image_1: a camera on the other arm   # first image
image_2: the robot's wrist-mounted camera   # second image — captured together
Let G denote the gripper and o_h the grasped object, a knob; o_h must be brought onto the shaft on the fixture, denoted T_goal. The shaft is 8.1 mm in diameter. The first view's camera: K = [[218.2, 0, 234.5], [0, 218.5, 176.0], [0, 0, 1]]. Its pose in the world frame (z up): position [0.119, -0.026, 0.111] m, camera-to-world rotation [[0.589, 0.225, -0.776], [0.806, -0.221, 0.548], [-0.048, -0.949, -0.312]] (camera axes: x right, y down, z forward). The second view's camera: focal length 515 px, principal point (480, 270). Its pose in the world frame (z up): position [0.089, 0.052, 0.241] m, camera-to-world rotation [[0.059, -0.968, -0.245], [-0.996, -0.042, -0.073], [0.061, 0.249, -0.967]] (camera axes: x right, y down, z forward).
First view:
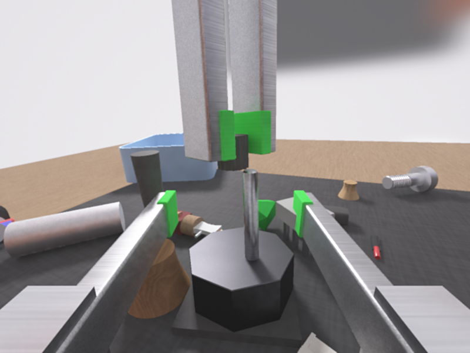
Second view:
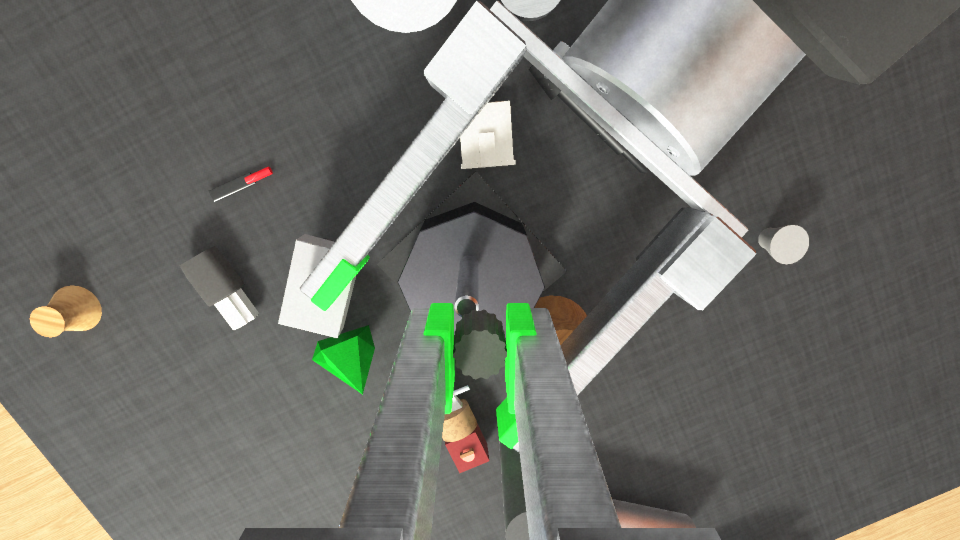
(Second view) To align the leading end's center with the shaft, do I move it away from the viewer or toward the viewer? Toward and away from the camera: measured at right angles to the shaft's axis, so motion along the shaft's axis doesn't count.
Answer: toward

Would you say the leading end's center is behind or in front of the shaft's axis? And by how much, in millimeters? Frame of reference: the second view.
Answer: 8.4 mm behind

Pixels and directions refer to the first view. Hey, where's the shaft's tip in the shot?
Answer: (250, 170)

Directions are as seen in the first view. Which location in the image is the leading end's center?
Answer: (233, 167)

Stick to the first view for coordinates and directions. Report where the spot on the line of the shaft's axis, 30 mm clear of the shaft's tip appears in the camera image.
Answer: (248, 109)

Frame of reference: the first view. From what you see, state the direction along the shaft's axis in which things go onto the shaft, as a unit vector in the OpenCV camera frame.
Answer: [0.04, 0.97, 0.24]

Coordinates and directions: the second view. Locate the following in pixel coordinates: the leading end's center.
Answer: (479, 332)

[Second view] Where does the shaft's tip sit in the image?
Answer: (466, 307)

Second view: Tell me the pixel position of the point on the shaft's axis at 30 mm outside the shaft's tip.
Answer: (464, 347)

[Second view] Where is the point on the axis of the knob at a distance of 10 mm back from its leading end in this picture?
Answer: (479, 345)

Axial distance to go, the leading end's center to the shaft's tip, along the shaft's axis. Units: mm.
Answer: 1.0 mm

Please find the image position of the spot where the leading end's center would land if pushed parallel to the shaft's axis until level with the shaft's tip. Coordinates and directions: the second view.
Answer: (479, 331)

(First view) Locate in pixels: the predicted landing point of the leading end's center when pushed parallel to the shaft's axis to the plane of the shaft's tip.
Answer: (233, 169)
